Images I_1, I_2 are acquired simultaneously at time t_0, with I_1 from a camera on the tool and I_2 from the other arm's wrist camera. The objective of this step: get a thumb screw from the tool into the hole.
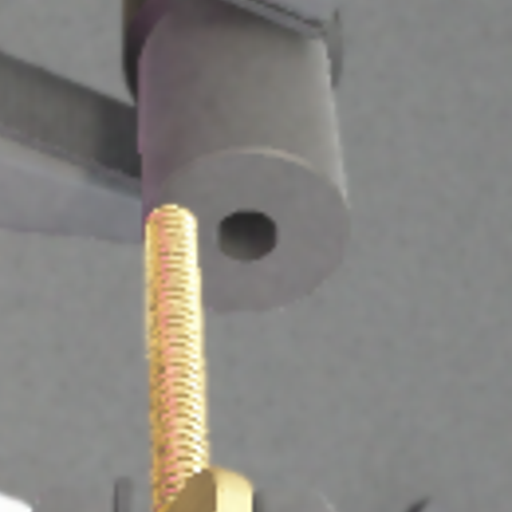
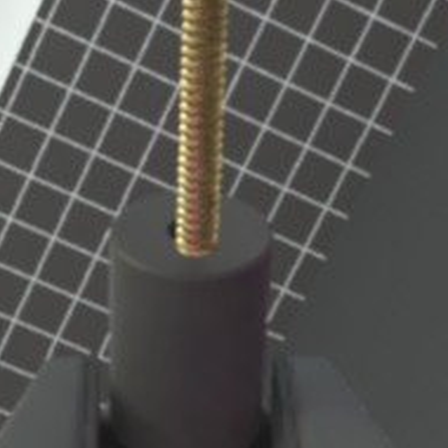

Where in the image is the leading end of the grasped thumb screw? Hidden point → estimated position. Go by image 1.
(170, 223)

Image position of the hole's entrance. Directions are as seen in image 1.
(246, 236)

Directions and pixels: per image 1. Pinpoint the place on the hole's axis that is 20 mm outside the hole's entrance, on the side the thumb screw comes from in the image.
(259, 396)

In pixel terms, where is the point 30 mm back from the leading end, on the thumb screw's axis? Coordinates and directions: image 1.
(180, 480)

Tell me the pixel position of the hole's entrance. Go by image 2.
(191, 230)

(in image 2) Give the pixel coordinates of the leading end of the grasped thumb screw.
(196, 247)

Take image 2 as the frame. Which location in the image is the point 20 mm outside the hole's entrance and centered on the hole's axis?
(197, 50)

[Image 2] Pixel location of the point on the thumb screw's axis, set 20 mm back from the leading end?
(203, 58)

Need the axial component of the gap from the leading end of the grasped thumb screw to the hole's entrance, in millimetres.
2.5 mm

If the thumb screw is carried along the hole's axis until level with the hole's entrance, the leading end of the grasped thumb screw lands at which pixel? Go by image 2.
(196, 268)

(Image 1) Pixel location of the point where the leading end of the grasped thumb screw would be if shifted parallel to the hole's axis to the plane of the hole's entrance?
(169, 205)

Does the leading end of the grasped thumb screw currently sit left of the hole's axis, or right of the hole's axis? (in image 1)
Left

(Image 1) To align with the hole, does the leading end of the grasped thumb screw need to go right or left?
Right

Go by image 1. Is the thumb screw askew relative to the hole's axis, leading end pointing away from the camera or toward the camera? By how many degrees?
0°

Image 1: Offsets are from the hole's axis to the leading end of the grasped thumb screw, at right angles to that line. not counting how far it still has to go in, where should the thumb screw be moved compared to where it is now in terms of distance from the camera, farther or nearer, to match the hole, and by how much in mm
farther, 3.5 mm

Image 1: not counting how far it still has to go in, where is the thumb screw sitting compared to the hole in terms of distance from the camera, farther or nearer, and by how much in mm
nearer, 3.5 mm

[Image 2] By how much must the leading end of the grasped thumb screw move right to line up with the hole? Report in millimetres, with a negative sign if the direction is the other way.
-0.6
